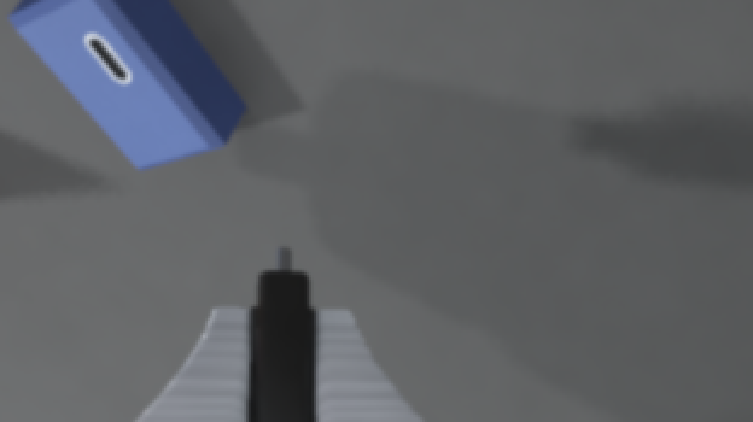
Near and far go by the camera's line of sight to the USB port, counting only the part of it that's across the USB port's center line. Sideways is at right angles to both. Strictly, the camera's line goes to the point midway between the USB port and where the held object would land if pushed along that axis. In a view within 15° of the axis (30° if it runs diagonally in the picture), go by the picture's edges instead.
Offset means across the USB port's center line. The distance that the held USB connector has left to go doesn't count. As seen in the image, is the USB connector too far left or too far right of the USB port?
Too far right

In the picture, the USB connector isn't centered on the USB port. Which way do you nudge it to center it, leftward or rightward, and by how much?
Leftward, 39 mm

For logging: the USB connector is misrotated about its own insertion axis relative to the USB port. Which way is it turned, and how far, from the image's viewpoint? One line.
clockwise 36 degrees

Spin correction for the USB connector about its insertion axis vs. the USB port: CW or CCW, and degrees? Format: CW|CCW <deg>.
CCW 36

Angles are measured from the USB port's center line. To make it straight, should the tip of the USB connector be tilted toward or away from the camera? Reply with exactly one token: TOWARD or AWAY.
TOWARD

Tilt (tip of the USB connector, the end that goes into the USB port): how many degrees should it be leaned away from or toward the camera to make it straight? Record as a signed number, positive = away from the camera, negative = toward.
-9°

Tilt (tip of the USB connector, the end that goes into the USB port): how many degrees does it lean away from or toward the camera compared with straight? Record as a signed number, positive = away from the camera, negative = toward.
9°

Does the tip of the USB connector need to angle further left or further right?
Further right

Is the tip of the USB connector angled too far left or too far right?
Too far left
